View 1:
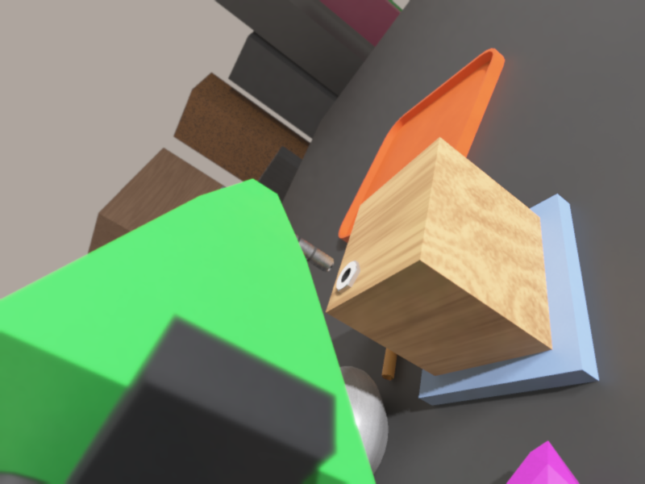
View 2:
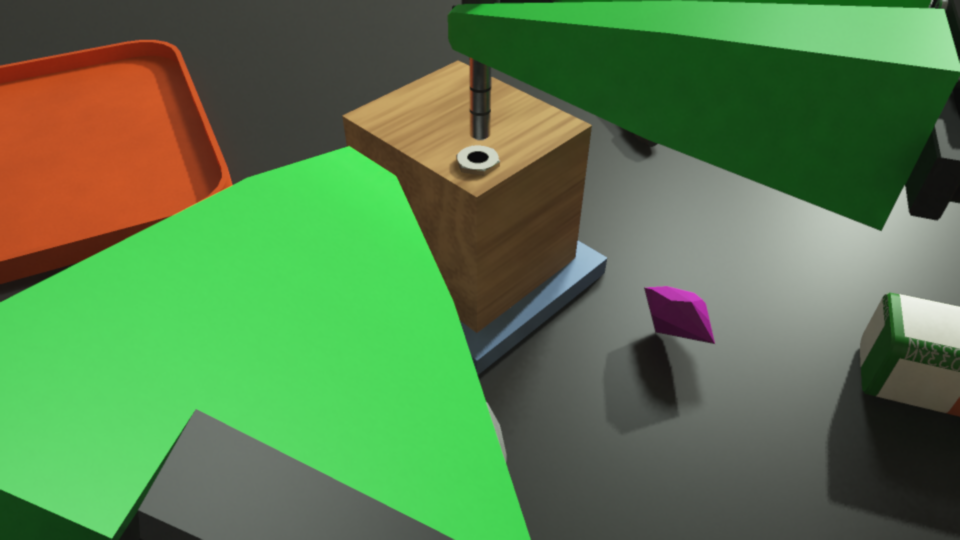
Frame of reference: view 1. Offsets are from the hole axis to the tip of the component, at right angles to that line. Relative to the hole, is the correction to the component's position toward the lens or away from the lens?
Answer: Away from the lens
